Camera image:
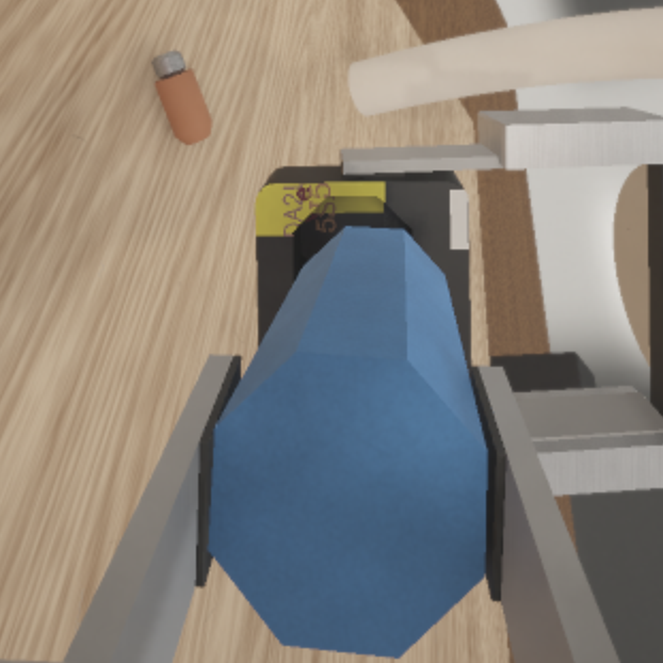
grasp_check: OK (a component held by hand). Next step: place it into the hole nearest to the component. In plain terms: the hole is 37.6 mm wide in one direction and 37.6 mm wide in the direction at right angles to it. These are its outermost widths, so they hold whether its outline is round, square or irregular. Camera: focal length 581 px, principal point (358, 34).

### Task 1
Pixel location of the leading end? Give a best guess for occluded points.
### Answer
(372, 300)

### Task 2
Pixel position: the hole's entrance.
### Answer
(353, 255)

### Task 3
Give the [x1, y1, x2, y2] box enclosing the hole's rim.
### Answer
[292, 195, 413, 315]

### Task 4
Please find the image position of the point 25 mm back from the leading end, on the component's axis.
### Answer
(366, 342)

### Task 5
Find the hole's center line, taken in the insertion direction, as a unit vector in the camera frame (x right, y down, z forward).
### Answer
[0.02, -0.01, 1.00]

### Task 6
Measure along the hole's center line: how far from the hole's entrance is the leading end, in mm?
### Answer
30.0 mm

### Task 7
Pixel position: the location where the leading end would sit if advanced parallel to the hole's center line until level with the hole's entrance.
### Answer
(371, 255)

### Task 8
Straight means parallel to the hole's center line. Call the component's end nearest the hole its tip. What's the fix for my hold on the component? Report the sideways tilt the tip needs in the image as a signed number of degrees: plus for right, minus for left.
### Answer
-3°

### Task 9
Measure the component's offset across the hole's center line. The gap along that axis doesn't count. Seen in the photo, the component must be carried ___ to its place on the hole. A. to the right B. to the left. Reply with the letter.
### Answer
B

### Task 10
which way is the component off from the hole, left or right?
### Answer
right

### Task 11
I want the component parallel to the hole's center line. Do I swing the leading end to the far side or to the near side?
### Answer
near side

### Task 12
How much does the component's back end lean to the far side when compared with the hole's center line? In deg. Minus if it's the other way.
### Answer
-6
